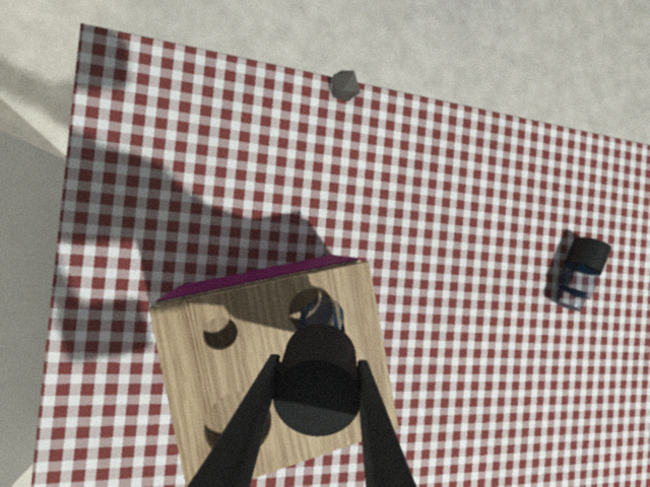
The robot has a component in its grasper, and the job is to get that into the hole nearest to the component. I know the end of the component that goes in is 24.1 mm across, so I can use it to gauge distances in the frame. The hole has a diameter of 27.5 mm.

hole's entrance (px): [312, 311]
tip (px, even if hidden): [323, 315]
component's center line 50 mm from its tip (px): [319, 363]
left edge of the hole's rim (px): [289, 312]
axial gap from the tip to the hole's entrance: 8 mm
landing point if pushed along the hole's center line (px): [321, 313]
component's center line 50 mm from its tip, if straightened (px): [349, 338]
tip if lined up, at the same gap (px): [314, 314]

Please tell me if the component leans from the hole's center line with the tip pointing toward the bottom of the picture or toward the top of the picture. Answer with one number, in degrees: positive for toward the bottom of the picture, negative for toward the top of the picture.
-13

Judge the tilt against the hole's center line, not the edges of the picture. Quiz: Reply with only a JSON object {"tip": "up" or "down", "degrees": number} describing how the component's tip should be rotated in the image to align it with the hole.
{"tip": "down", "degrees": 13}

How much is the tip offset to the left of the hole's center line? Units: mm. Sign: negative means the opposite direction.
-6

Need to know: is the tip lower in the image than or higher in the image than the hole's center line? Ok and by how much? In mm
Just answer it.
lower, 1 mm

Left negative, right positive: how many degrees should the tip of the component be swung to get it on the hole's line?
-15°

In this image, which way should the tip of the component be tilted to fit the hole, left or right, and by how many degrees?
Left, 15 degrees
